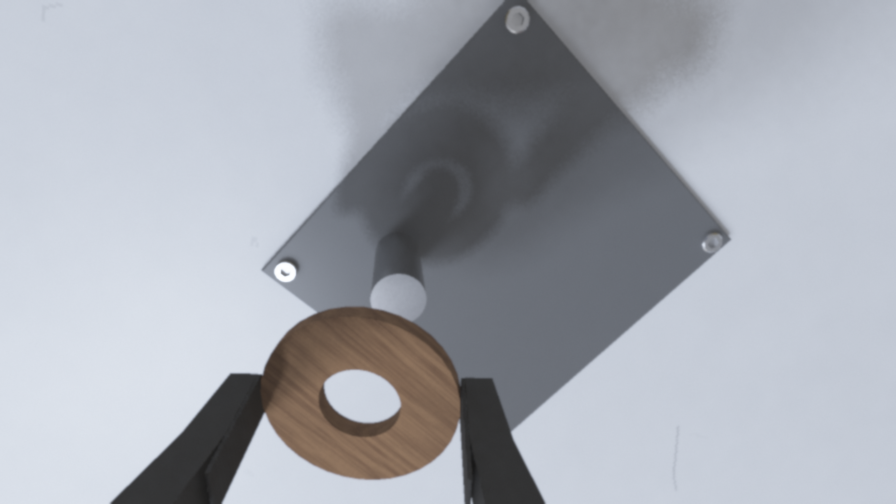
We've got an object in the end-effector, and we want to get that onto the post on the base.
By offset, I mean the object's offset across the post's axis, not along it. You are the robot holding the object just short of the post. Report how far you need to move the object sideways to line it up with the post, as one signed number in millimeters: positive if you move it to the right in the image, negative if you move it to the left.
+7.0 mm

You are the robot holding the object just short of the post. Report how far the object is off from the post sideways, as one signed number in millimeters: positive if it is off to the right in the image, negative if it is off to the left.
-7.0 mm

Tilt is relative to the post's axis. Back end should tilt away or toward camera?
toward

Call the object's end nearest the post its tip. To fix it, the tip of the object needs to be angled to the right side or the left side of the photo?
It needs to be angled to the left side.

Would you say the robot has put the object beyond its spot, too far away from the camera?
Yes
